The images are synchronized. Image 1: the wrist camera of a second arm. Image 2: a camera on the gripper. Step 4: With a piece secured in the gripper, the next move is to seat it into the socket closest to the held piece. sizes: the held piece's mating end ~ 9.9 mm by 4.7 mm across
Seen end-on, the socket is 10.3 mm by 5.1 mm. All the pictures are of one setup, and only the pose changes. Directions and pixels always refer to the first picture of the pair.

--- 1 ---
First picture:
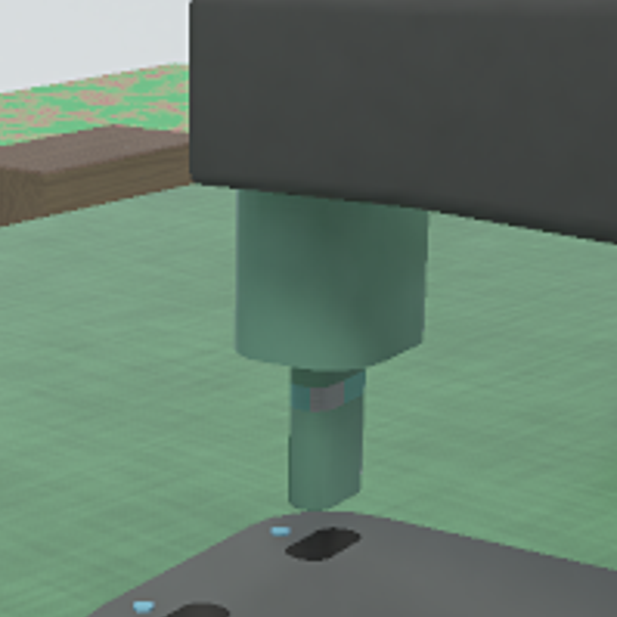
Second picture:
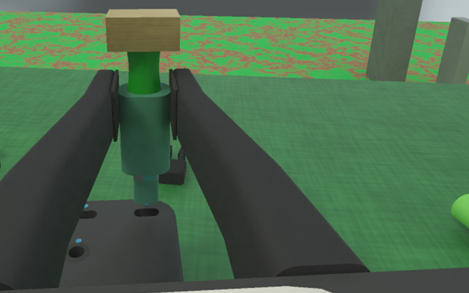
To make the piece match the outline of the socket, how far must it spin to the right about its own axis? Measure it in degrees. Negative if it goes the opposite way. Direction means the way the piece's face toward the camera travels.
0.0
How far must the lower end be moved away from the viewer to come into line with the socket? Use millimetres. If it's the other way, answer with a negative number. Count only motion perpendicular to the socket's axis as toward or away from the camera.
0
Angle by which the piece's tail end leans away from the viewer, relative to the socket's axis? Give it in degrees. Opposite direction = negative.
0.0
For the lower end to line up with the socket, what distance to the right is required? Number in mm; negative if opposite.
0
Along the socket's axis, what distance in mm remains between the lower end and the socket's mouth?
5 mm

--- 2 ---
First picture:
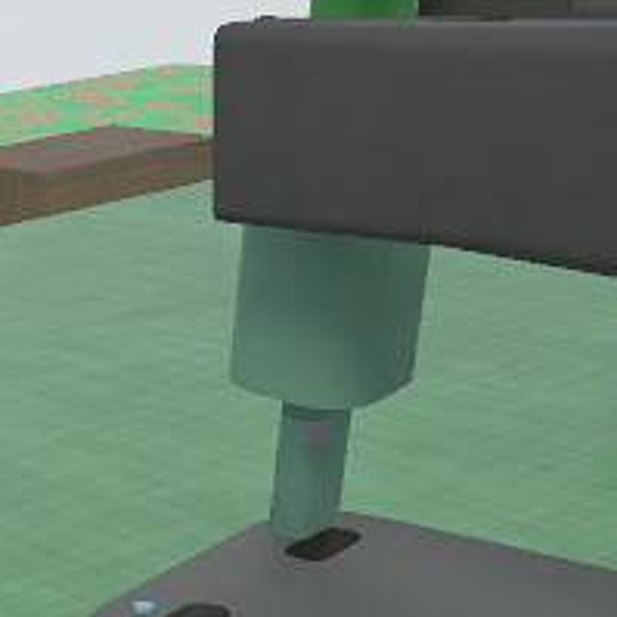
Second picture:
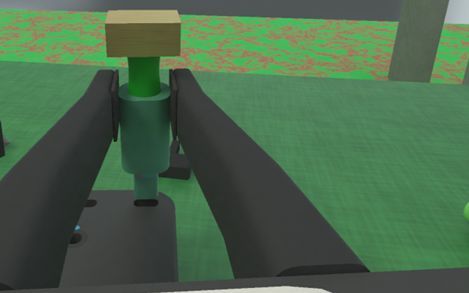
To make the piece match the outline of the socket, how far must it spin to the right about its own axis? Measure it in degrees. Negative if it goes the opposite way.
-2.8
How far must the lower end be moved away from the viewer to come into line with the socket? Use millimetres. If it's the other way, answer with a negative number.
-1
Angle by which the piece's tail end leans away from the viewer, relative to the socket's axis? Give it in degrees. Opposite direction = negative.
-2.5
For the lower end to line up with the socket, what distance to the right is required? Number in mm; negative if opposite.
+2
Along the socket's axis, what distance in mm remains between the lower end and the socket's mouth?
2 mm

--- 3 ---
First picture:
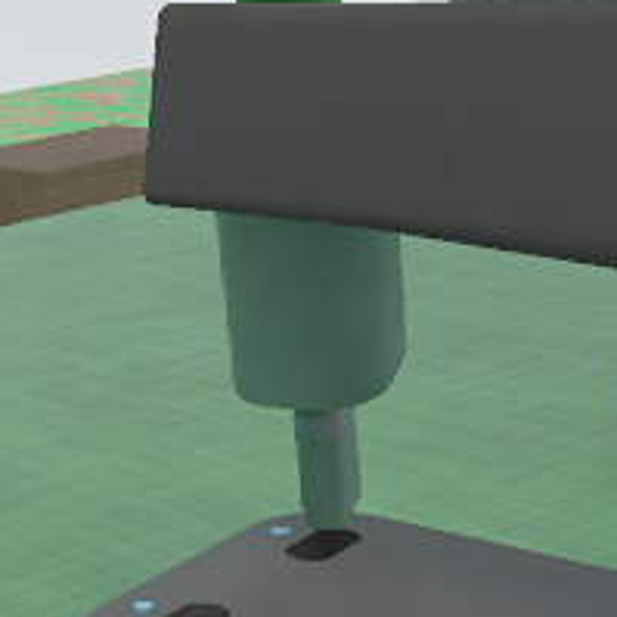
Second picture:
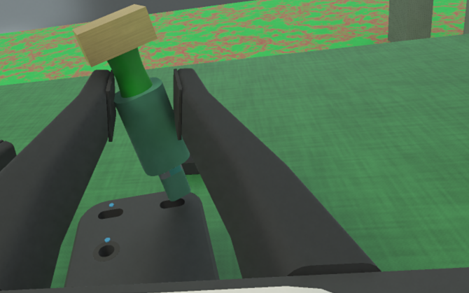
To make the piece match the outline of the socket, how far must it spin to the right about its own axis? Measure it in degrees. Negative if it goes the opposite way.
-15.7
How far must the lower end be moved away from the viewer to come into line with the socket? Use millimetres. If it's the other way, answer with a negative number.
-4
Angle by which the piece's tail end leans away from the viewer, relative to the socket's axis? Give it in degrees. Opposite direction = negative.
-9.4
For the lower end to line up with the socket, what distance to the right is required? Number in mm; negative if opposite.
-1
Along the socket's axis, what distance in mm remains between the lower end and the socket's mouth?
3 mm
